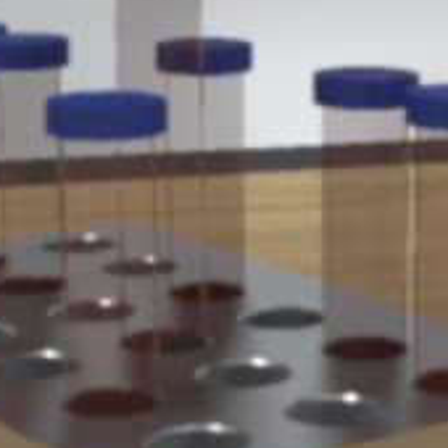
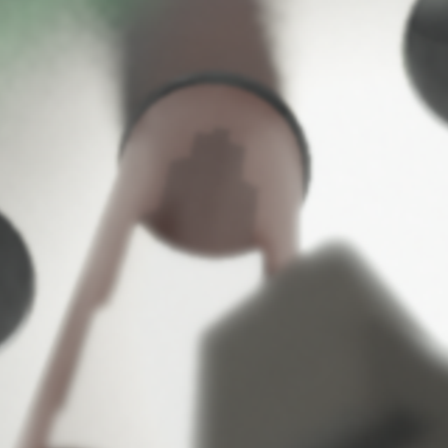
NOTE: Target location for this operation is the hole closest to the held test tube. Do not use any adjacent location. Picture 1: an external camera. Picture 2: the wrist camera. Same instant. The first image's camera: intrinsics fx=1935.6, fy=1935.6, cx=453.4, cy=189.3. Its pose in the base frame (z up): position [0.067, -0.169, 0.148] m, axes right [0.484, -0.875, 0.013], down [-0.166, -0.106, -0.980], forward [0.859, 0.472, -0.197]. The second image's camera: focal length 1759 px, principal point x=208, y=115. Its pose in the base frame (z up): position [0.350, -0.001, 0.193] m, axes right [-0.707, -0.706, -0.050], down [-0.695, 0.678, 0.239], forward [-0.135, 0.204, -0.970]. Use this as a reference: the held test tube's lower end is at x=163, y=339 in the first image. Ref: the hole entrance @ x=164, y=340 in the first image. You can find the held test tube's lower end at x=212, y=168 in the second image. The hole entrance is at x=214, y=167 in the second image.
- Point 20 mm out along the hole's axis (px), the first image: x=162, y=228
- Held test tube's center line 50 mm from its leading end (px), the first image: x=159, y=53
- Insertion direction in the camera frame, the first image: [-0.01, 0.98, 0.20]
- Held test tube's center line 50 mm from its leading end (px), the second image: x=168, y=420
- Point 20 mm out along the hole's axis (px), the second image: x=201, y=243
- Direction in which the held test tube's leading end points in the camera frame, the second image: [0.05, -0.24, 0.97]
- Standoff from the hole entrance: 0.2 mm
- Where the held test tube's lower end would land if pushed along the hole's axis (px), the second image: x=212, y=168
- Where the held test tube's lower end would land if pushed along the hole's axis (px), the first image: x=163, y=340
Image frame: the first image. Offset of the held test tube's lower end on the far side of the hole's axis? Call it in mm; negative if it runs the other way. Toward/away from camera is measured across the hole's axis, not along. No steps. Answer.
0.1
